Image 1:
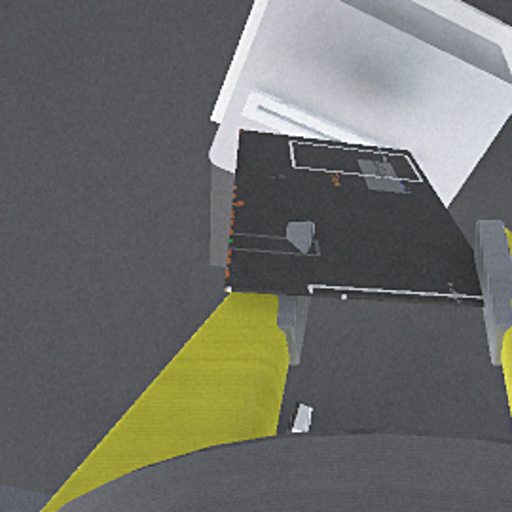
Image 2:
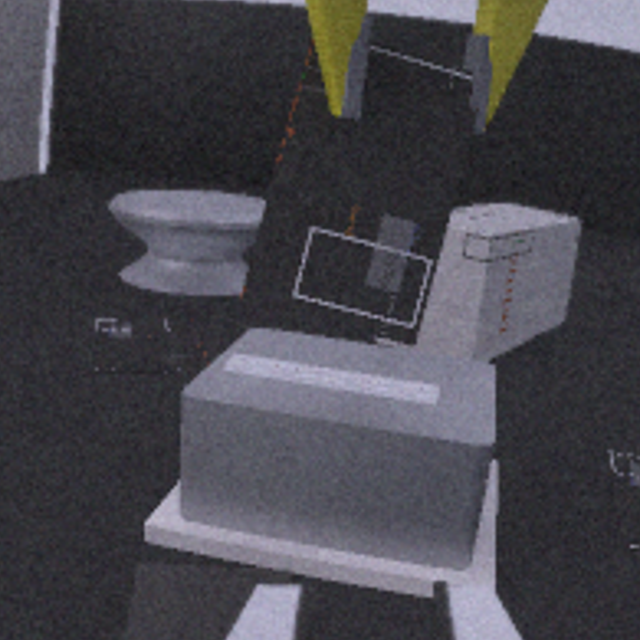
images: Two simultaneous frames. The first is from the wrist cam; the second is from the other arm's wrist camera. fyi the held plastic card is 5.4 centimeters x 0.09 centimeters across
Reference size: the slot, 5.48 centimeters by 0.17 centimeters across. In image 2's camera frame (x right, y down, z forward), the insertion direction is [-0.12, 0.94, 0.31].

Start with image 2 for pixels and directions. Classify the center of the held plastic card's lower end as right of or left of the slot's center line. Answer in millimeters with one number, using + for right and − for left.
-3
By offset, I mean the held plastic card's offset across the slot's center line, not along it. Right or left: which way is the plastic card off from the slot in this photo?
It's off to the left.
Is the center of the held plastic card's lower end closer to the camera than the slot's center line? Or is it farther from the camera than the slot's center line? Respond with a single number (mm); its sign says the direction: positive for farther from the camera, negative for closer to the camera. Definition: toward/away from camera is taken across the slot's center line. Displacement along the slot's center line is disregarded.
7
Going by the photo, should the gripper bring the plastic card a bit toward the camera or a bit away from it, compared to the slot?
A bit toward the camera, 7 mm.
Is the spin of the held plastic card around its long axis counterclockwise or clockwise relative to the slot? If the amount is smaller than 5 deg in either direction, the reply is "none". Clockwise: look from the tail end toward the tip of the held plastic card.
counterclockwise
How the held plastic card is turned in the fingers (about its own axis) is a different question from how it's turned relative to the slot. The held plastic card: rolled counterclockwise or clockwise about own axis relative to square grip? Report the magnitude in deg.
clockwise, 13.0 deg
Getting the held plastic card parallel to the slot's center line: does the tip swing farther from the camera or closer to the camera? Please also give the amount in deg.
farther, 12.4 deg
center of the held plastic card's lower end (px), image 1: (327, 141)
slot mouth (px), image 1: (334, 140)
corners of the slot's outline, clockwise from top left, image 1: (260, 106), (405, 169), (403, 172), (259, 110)
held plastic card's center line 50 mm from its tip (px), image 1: (348, 212)
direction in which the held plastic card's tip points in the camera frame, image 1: [-0.18, -0.38, 0.91]
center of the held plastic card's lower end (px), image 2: (328, 324)
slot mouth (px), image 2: (332, 374)
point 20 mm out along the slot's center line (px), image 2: (339, 308)
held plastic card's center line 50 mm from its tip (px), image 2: (372, 161)
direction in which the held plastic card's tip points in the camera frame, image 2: [-0.26, 0.96, 0.09]
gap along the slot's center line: 13 mm
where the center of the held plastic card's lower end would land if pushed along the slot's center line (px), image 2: (323, 365)
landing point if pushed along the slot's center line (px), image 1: (331, 121)
